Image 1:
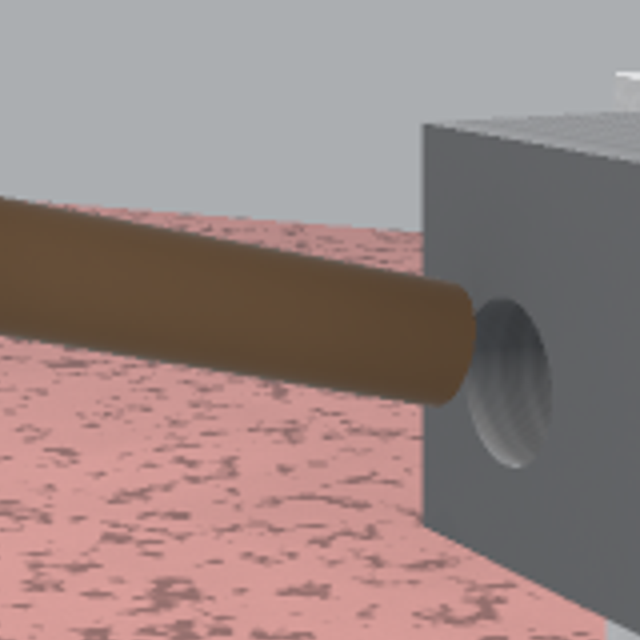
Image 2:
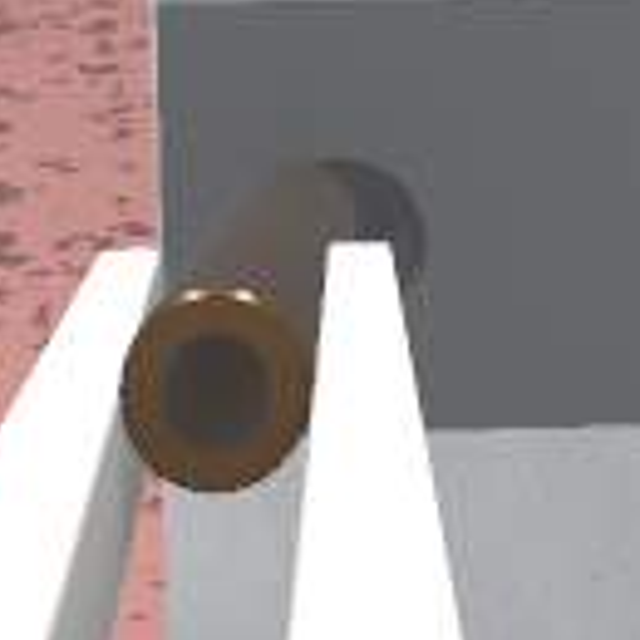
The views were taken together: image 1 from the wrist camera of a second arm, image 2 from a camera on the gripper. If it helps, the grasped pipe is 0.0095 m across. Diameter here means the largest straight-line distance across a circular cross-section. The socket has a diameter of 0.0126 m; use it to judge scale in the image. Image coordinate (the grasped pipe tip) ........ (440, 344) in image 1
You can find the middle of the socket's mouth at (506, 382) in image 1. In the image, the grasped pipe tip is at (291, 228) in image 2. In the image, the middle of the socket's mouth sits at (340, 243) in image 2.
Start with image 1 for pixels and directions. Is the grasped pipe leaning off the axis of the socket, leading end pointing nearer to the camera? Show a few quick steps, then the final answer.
If it were straight, the grasped pipe would be seen about 62° from end-on
It's seen about 60° from end-on
Its back end leans 62 - 60 = 2° nearer to the camera, so its leading end points further from the camera
Answer: no
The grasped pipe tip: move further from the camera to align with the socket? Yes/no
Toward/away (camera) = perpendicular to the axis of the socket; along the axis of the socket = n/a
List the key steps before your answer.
Image 1: leading end at (440, 344), socket at (506, 382)
Image 2: leading end at (291, 228), socket at (340, 243)
Let g be the gap along the axis, d the offset away from image 1's camera, and s the offset downward in image 1
s ≈ -3.3 mm
In image 1 it looks 4.5 mm out along the axis: 0.87 g + 0.5 d + 0.01 s = 4.5
In image 2 it looks -3.6 mm across the axis (right is positive): -0.94 d + 0.34 s = -3.6
Solving: g = 3.7 mm, d = 2.6 mm
Answer: no
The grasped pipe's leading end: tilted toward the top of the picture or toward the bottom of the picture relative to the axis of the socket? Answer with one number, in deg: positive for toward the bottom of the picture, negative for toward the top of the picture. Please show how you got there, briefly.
Leading end at (440, 344)
30 mm back along its center line: (71, 279)
If it were straight, that would be at (62, 379)
The difference has a component of 98.7 px toward the top of the picture
At about 14.3 px/mm, that's 98.7 / 14.3 = 6.9 mm
Its back end leans asin(6.9 / 30) = 13° that way, so its leading end points toward the bottom of the picture
Answer: 13
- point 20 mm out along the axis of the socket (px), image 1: (260, 406)
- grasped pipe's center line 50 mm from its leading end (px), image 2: (233, 353)
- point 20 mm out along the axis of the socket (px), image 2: (329, 359)
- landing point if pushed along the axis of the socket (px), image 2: (294, 209)
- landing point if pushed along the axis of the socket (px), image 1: (484, 340)
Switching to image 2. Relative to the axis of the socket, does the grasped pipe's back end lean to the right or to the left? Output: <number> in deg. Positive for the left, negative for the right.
2
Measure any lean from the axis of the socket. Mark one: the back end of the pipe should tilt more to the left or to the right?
right
